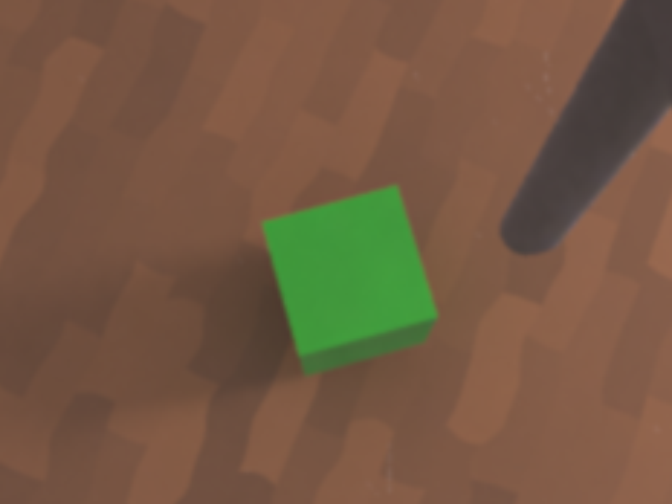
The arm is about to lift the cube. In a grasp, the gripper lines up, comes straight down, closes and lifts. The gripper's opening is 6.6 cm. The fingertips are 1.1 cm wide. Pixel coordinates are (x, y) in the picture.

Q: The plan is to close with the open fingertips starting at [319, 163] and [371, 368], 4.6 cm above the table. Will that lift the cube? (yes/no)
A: no
